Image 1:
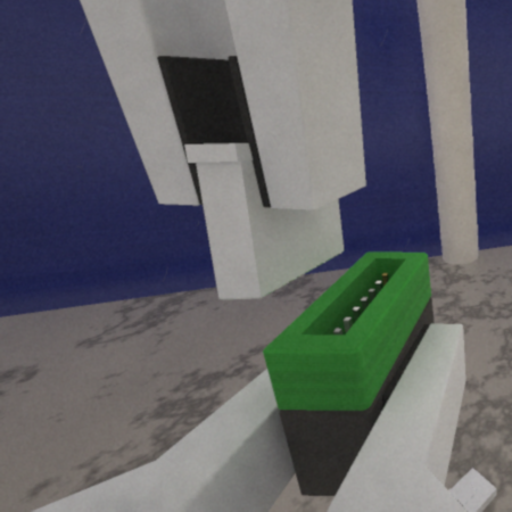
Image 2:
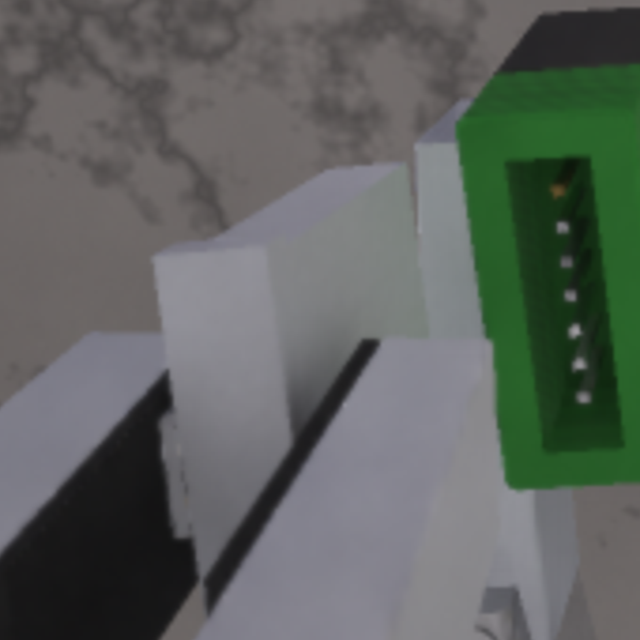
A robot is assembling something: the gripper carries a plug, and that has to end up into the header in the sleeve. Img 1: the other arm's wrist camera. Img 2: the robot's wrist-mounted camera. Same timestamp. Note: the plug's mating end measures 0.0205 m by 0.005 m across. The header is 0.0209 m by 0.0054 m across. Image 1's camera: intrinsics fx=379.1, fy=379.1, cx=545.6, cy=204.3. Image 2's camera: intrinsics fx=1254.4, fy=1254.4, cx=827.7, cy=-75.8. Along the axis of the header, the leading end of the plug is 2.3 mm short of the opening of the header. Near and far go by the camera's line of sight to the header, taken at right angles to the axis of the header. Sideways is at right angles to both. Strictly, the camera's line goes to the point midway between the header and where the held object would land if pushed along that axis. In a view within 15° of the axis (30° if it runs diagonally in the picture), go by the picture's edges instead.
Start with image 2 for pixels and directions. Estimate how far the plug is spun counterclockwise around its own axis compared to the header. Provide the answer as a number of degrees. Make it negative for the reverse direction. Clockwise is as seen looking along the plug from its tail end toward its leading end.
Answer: 2.3
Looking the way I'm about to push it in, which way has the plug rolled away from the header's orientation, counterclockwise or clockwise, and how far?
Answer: Counterclockwise, 2.3°.
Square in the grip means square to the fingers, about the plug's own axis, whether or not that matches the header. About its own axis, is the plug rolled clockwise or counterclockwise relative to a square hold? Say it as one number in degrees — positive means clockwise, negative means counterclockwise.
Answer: -7.4
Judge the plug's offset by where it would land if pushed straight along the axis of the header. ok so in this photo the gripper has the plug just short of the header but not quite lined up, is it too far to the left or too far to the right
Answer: too far to the left
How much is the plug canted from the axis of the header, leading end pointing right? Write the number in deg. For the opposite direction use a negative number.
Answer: 6.0
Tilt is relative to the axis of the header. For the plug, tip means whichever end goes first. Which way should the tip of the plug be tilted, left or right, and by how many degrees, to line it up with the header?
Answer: Left, 6.0 degrees
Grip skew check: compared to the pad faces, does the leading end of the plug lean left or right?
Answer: right
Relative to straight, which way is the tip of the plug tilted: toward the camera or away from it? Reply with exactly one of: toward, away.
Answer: away
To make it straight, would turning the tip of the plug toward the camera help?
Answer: Yes
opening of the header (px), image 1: [362, 289]
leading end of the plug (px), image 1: [293, 272]
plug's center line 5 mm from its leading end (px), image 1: [288, 239]
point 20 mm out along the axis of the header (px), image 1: [341, 155]
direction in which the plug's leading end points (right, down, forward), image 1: [0.02, 0.99, 0.16]
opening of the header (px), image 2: [566, 308]
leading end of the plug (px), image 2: [390, 323]
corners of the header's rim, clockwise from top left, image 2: [504, 161], [590, 155], [624, 448], [543, 453]
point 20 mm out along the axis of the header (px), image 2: [485, 518]
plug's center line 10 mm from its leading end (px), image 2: [320, 393]
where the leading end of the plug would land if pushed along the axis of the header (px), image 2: [402, 304]
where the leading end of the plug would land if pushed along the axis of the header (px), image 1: [296, 285]
